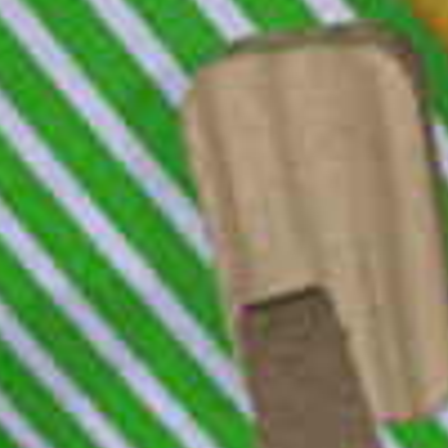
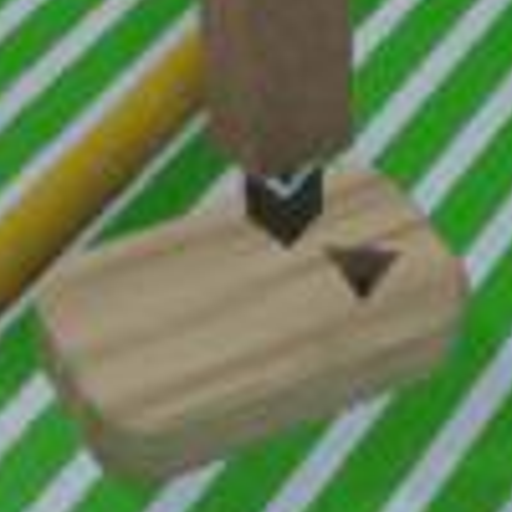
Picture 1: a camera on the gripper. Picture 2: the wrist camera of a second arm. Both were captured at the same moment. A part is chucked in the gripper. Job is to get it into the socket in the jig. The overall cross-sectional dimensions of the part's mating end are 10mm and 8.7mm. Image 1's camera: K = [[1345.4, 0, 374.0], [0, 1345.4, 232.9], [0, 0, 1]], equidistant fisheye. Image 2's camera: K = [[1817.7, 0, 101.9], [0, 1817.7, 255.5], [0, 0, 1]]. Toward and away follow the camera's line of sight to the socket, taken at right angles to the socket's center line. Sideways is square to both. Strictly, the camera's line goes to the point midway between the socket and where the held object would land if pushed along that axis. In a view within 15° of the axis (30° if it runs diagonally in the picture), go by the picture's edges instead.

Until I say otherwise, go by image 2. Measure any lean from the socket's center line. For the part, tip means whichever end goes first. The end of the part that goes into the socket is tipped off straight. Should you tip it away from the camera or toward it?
away
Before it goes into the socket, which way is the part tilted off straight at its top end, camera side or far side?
Far side
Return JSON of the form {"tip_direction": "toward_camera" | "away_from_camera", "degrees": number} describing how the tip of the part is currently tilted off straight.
{"tip_direction": "toward_camera", "degrees": 16}
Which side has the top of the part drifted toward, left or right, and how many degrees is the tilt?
Left, 10°
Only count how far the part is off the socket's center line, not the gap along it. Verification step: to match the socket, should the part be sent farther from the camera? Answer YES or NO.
YES
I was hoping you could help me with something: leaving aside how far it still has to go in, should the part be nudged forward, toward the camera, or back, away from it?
back
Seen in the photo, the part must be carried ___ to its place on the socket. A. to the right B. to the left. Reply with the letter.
A
